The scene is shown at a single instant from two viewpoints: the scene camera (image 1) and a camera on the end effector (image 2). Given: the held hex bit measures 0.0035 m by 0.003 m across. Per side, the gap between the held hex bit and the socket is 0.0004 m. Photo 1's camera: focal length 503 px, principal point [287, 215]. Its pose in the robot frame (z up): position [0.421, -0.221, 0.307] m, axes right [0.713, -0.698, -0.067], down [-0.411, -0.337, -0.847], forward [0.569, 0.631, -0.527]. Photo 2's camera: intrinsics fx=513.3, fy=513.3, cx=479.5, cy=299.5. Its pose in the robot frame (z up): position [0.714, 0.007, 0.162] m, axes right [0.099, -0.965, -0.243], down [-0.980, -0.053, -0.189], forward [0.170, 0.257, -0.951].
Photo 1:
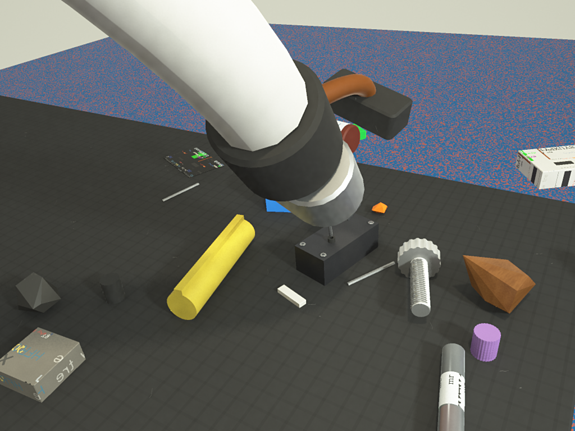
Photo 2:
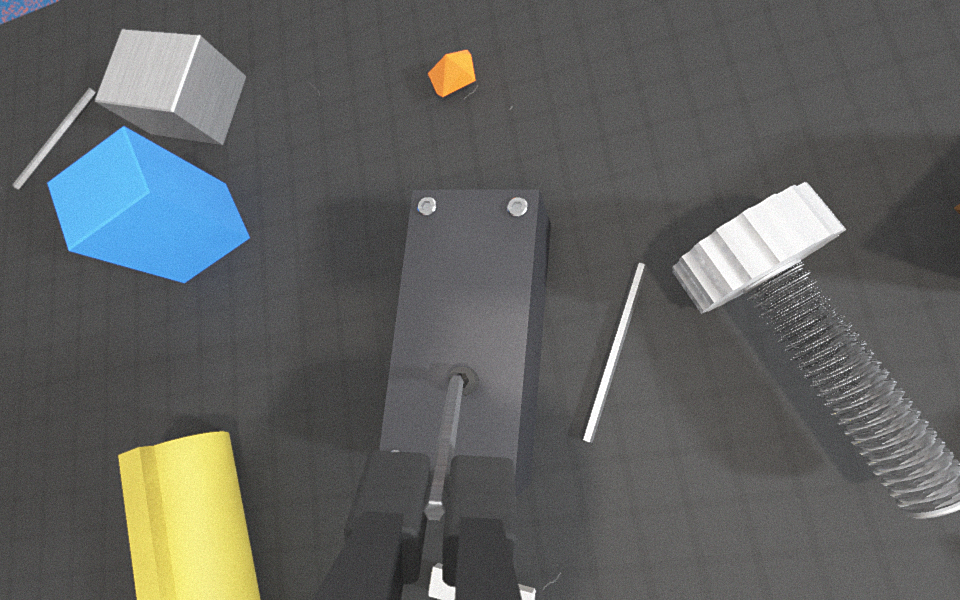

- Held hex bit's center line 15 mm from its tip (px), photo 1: [329, 227]
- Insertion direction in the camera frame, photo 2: [0.24, 0.19, 0.95]
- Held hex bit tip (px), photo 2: [456, 380]
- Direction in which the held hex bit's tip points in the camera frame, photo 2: [0.01, -0.18, 0.98]
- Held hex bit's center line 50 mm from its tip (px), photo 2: [438, 488]
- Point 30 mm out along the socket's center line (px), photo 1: [330, 210]
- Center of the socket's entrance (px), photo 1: [331, 237]
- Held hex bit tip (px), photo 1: [330, 235]
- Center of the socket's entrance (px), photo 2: [461, 380]
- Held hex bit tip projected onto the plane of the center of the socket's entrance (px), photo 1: [330, 237]
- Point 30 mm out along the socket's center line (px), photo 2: [419, 374]
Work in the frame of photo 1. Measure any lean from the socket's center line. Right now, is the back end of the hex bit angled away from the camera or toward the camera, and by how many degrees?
Toward the camera, 25 degrees
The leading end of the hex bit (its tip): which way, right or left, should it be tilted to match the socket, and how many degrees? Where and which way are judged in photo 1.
Left, 3°
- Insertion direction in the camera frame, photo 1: [0.07, 0.85, 0.53]
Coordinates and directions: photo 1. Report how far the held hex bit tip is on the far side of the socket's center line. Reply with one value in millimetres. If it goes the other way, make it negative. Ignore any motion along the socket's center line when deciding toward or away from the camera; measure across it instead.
0.1
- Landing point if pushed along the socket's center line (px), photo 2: [459, 381]
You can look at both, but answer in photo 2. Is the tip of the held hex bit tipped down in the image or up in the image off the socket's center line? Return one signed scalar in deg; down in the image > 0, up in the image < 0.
-20
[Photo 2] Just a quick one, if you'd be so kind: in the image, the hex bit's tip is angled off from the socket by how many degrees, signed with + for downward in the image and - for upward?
-20°
